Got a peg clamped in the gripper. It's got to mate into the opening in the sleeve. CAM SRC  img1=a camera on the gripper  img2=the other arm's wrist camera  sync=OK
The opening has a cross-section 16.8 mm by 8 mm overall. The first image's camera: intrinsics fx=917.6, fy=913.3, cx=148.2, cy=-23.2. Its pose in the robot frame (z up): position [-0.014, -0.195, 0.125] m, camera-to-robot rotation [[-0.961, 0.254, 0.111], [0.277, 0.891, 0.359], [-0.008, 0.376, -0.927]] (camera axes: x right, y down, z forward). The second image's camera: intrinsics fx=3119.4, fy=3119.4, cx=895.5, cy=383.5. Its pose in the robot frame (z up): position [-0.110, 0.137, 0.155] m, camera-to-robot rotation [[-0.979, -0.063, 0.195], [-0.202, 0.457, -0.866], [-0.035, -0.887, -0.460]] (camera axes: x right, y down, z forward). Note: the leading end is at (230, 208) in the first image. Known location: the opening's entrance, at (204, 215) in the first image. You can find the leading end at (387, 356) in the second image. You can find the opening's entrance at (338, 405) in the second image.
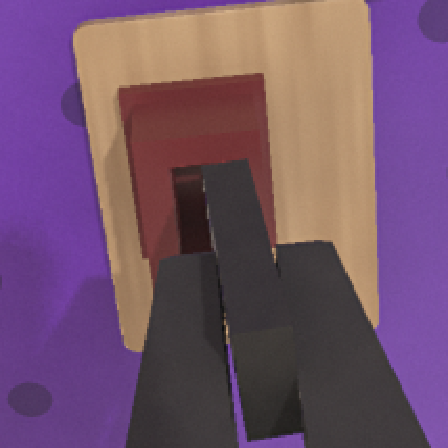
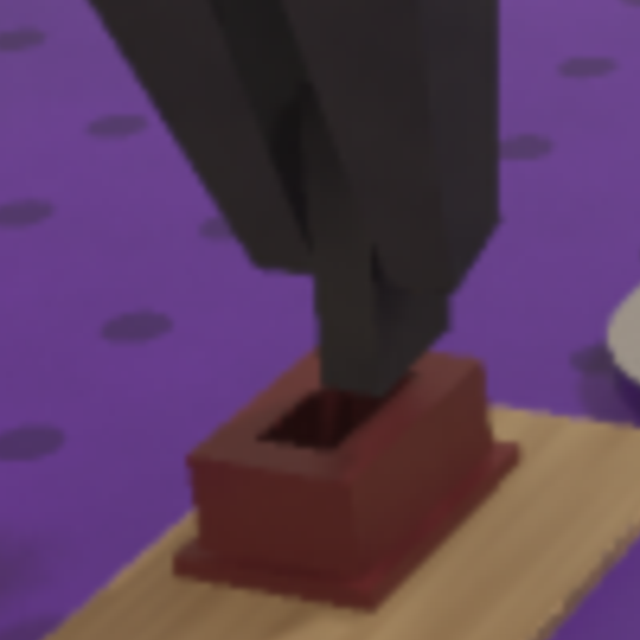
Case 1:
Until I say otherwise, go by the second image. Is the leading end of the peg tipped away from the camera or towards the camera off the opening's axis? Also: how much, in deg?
2° away

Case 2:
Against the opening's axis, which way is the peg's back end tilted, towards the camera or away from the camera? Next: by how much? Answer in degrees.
2° towards

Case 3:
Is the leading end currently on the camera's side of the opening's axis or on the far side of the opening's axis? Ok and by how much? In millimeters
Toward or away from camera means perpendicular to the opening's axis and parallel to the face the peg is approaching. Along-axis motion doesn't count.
1.1 mm to the far side

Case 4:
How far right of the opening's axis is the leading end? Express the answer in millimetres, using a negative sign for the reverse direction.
5.3

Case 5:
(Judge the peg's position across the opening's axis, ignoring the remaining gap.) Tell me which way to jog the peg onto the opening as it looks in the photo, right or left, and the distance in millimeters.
Left, 5.3 millimeters

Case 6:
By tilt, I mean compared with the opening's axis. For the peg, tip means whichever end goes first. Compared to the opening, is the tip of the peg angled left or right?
Left.

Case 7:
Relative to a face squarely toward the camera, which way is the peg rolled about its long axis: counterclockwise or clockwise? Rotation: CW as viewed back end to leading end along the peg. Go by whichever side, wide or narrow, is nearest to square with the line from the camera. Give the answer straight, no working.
clockwise

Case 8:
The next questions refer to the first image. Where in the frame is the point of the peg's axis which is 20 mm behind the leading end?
(252, 309)

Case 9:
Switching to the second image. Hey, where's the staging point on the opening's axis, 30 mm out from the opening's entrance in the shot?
(300, 121)

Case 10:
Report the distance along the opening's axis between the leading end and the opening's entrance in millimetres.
4.1 mm

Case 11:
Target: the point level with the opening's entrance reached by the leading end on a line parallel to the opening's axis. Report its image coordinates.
(392, 393)

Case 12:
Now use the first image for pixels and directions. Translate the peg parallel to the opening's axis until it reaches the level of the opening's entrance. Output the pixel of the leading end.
(228, 190)
